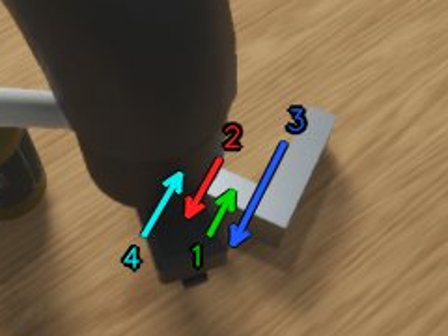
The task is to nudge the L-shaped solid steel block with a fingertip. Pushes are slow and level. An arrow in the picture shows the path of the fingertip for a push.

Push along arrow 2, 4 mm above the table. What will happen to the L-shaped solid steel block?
It slides, and turns counterclockwise by about 30° (seen from above).
